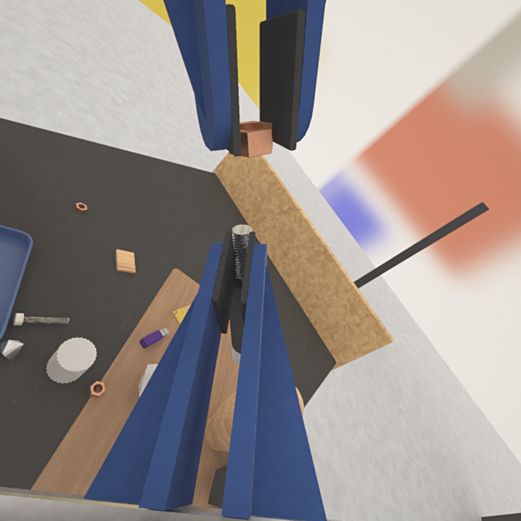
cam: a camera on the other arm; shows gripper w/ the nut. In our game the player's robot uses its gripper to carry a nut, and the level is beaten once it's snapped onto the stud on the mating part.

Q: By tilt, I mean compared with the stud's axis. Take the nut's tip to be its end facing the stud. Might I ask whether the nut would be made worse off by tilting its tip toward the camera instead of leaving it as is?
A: No
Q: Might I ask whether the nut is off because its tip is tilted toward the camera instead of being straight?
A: No
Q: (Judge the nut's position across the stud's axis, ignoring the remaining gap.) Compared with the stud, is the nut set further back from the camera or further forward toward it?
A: Further forward
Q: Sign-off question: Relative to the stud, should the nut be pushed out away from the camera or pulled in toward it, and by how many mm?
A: Out away from the camera, 3 mm
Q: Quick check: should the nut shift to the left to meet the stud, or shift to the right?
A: It should shift to the left.
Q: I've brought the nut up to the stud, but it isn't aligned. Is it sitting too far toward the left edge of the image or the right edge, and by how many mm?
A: The right edge, 4 mm
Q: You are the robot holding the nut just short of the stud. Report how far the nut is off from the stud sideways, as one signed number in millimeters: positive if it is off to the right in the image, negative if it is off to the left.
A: +4 mm
